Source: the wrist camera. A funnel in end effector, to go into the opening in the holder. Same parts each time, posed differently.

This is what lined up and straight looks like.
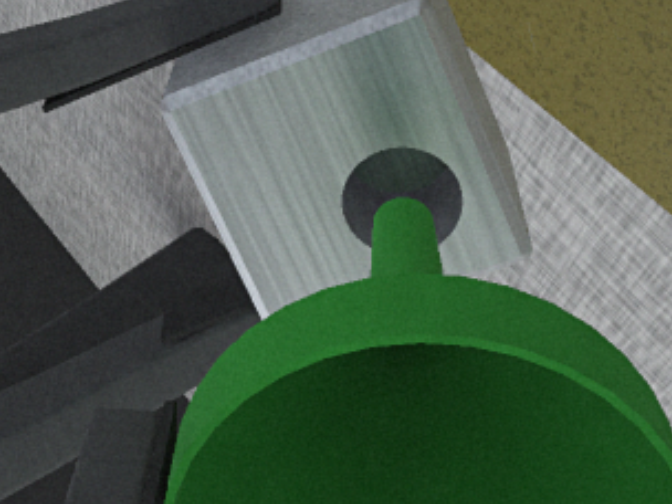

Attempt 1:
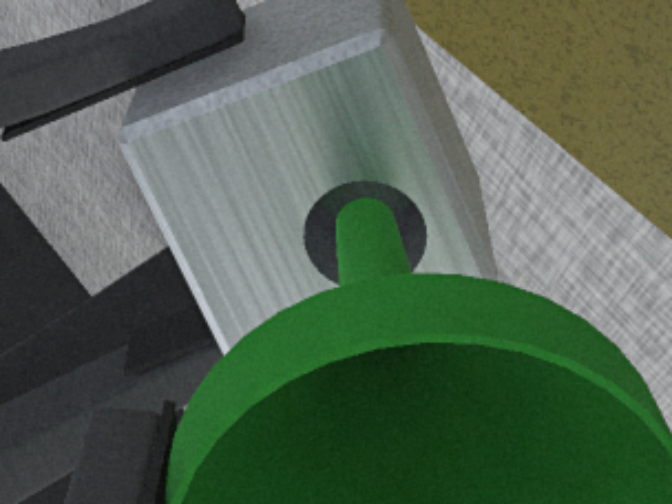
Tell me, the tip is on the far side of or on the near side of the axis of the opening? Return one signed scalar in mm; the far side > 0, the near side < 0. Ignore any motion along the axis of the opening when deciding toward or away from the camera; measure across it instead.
-1.8
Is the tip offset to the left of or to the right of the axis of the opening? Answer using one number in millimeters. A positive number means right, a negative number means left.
0.1
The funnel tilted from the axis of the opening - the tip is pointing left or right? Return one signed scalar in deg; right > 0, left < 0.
-5
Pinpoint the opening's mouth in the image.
(364, 236)

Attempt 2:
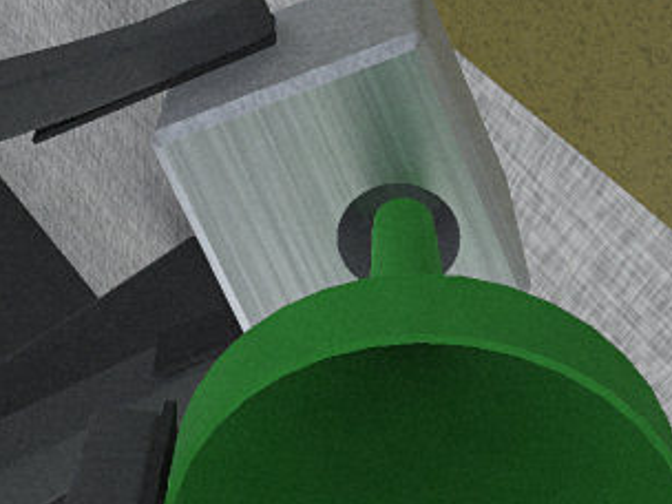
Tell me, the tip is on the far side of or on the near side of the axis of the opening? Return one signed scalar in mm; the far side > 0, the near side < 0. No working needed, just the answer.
-2.6
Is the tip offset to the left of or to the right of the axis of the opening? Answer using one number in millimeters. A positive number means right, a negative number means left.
0.8
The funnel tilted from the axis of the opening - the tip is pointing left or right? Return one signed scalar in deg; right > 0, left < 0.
0
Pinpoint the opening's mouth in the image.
(398, 238)

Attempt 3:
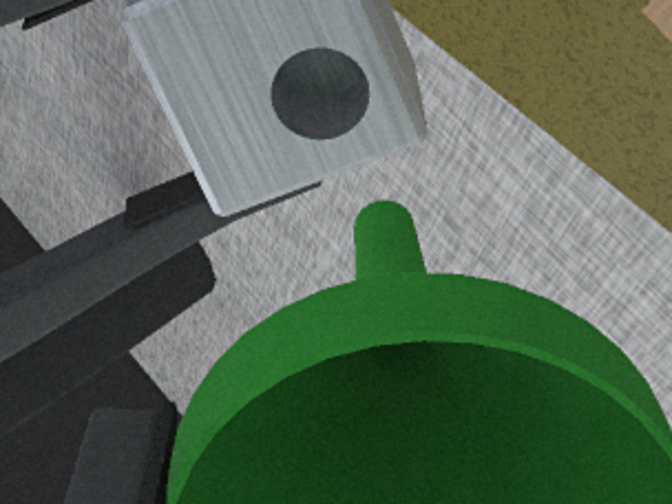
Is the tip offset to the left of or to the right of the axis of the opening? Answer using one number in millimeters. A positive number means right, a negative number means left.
8.0
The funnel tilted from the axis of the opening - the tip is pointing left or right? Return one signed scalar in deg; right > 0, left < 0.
-1
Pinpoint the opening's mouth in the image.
(320, 94)

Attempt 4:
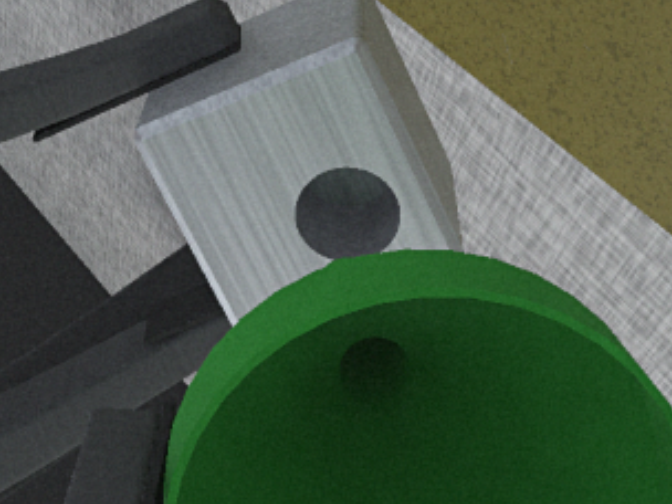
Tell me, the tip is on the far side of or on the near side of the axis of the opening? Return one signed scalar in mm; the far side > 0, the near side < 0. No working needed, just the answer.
-4.6
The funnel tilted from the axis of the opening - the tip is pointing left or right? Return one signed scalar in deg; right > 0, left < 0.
-7
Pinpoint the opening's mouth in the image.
(347, 215)

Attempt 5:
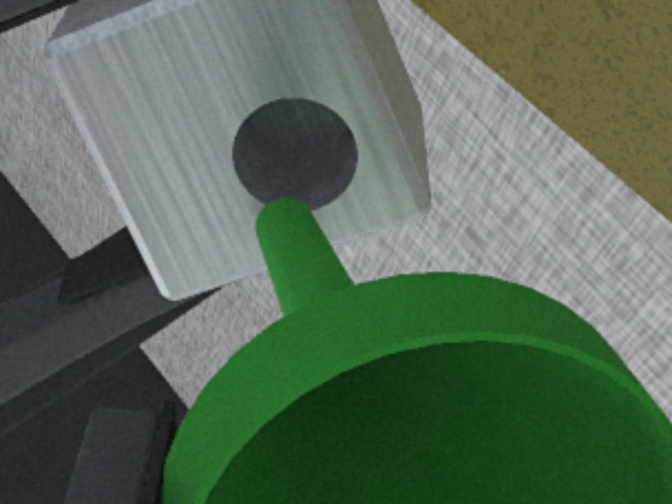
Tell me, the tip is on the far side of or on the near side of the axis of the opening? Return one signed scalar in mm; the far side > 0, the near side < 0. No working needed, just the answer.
9.2
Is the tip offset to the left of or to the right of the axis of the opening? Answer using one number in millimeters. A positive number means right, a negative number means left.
-0.4
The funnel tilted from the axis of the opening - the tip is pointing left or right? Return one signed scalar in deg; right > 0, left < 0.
-14
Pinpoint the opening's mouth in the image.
(294, 155)

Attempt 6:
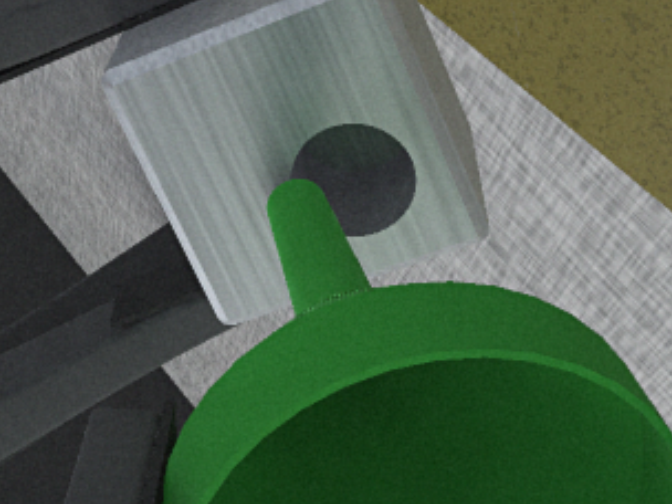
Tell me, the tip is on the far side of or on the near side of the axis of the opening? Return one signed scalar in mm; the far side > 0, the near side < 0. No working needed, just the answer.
3.2
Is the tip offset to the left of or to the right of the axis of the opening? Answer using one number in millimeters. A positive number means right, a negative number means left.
-6.9
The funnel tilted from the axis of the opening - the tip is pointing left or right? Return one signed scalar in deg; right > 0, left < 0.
-13
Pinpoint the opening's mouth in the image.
(353, 180)

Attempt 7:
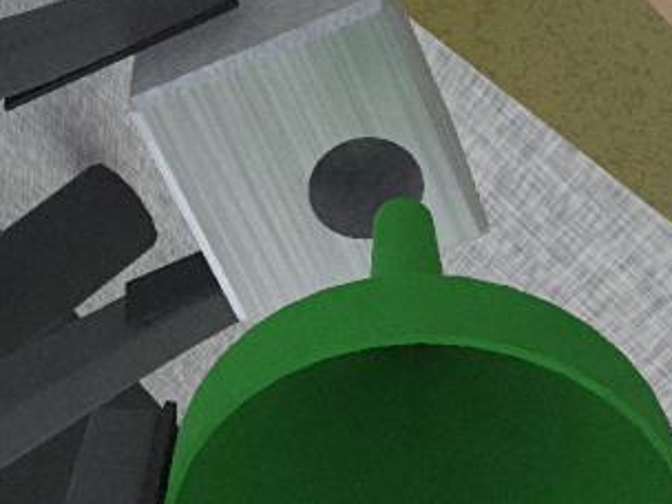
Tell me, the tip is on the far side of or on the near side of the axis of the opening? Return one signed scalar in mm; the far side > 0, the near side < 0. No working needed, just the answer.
-0.9
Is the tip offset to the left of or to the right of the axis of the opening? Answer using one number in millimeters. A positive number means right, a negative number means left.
3.7
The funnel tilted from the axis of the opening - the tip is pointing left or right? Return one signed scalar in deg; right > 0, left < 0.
5
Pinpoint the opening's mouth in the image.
(365, 189)
